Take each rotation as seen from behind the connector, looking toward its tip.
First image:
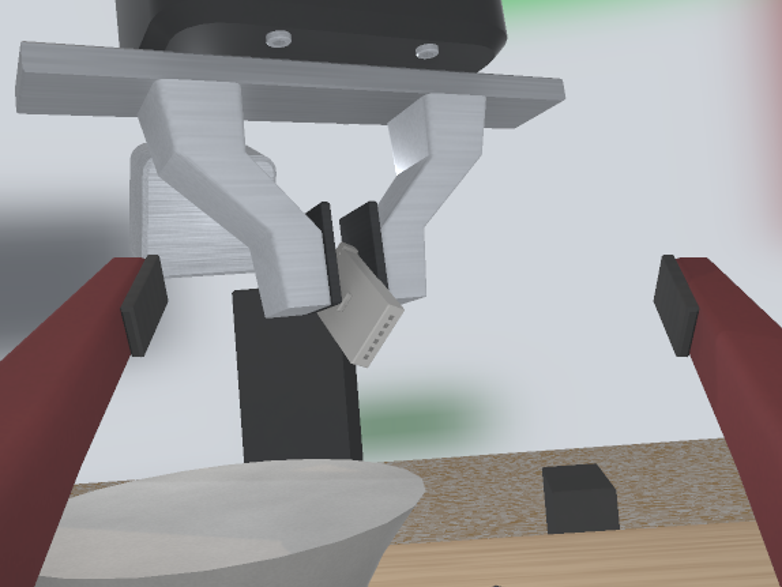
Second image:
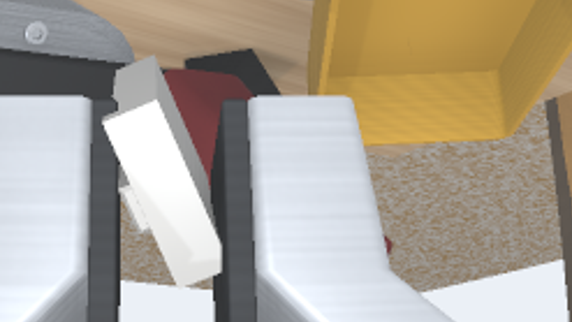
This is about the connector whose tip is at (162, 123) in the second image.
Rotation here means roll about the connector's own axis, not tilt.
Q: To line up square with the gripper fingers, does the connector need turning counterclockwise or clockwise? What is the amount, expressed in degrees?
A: Clockwise, 23°

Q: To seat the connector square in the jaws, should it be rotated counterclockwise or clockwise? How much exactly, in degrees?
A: Clockwise, 23°
